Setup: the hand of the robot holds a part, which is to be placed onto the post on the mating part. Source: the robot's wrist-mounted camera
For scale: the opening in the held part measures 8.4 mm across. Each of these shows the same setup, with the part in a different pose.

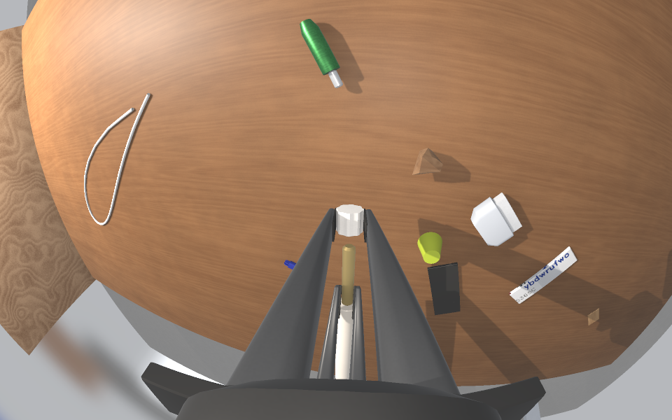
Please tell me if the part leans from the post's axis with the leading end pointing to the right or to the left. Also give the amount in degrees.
0°
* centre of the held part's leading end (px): (349, 231)
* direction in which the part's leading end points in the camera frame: [0.00, 0.94, 0.35]

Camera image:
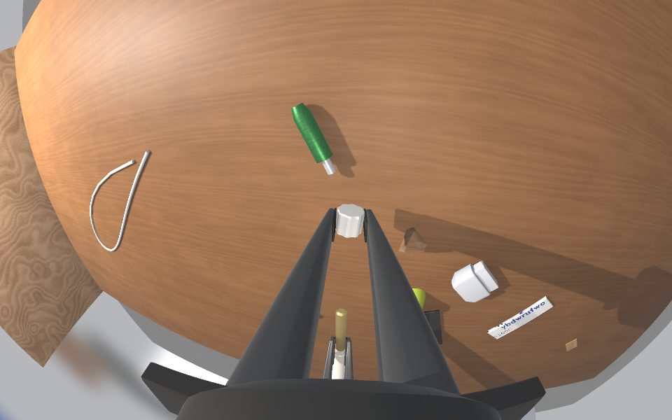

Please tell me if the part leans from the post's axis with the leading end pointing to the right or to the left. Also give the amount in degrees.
7° left
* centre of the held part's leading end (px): (348, 230)
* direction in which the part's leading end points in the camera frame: [-0.11, 0.88, 0.47]

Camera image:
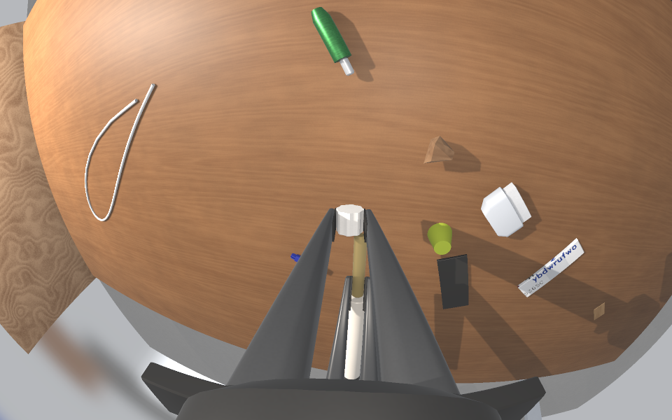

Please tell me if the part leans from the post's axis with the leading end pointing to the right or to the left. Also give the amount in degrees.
0°
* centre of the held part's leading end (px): (349, 231)
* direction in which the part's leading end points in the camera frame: [0.00, 0.94, 0.33]

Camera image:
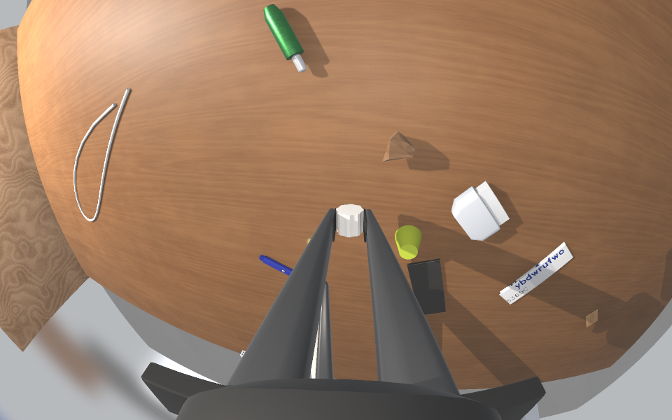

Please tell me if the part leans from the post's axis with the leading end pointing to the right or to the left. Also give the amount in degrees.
2° right
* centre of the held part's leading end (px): (350, 230)
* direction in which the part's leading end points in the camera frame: [0.04, 0.91, 0.41]

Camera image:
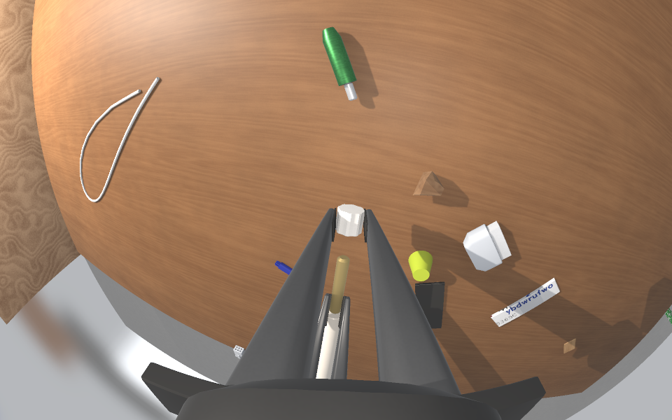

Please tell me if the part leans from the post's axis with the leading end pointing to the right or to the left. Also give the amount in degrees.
0°
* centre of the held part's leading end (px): (348, 230)
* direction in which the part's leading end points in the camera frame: [-0.13, 0.93, 0.35]
